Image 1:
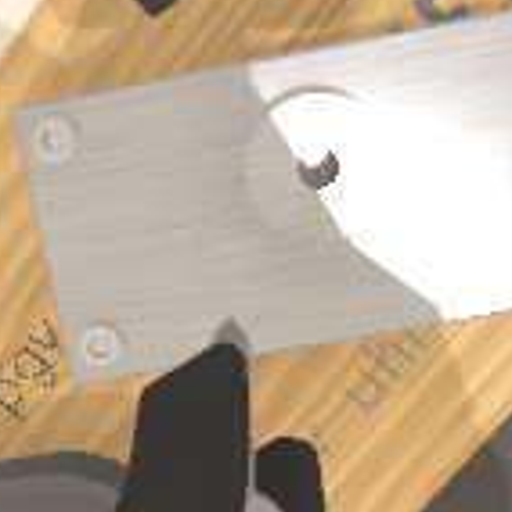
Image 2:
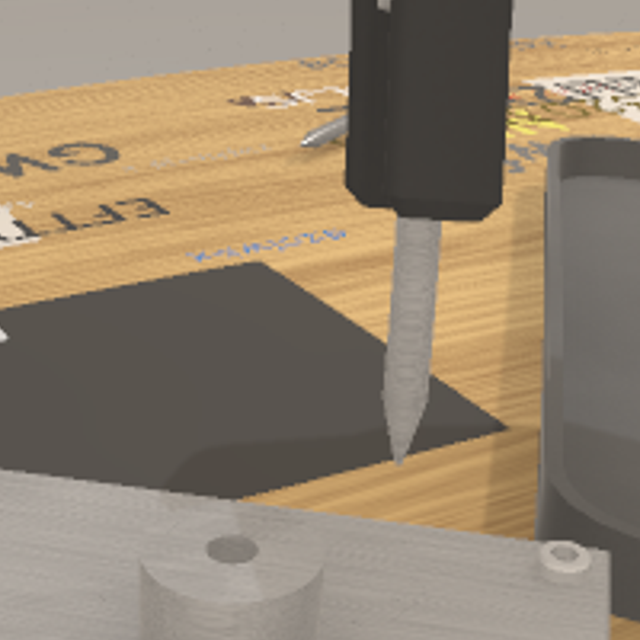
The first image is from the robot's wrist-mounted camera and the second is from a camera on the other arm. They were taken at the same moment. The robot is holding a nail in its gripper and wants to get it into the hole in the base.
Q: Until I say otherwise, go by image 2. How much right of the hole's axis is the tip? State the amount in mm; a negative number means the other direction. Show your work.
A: Tip at (398, 465), hole at (232, 549)
Gap along the axis ≈ 2.4 mm
Pushed straight in, it lands at (396, 485)
Its miss has a component of 160.2 px right
Scale that way ≈ 9.73 px/mm
Offset = 160.2 / 9.73 = 16.5 mm
So: 16.5
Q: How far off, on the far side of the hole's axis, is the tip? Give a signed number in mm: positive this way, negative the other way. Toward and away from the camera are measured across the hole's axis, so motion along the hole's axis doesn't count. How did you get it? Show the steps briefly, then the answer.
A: Tip at (398, 465), hole at (232, 549)
Gap along the axis ≈ 2.4 mm
Pushed straight in, it lands at (396, 485)
Its miss has a component of 73.7 px away from the camera
Scale that way ≈ 5.1 px/mm
Offset = 73.7 / 5.1 = 14.5 mm
So: 14.5
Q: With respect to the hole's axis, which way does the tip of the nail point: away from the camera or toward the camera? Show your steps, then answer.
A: If it were straight, the nail would be seen about 61° from end-on
It's seen about 76° from end-on
Its tail end leans 76 - 61 = 15° away from the camera, so its tip points toward the camera
So: Toward
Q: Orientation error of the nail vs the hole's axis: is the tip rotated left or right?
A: Left
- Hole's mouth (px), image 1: (318, 168)
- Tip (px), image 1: (230, 319)
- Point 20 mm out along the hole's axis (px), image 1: (325, 173)
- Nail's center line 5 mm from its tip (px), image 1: (230, 336)
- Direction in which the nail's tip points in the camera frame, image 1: [0.00, -0.48, 0.88]
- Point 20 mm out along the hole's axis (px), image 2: (235, 362)
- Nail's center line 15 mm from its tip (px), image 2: (411, 323)
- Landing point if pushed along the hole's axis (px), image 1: (231, 316)
